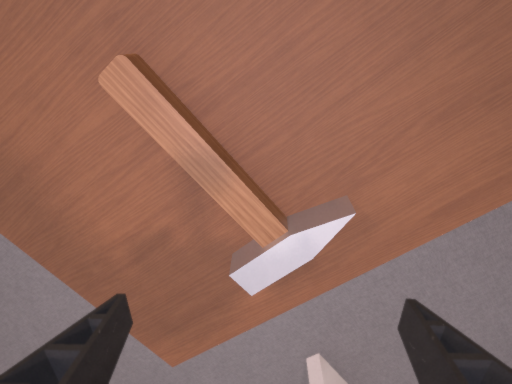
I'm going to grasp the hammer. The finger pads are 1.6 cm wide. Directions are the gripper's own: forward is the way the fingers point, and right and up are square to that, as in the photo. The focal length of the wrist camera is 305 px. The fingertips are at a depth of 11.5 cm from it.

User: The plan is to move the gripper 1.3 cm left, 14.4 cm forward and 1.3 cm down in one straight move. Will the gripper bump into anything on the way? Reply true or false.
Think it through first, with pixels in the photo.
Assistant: Path of the gripper's tip: (263, 311) to (249, 183)
Height above the table: 15.5 cm to 1.1 cm
Nothing is in the way.
Answer: false

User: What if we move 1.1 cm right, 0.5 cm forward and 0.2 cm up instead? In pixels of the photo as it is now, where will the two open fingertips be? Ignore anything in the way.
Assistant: (162, 296) and (426, 301)

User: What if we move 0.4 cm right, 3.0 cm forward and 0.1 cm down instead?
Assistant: (163, 261) and (383, 264)

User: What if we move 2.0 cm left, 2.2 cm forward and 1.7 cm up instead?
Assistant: (95, 237) and (339, 240)
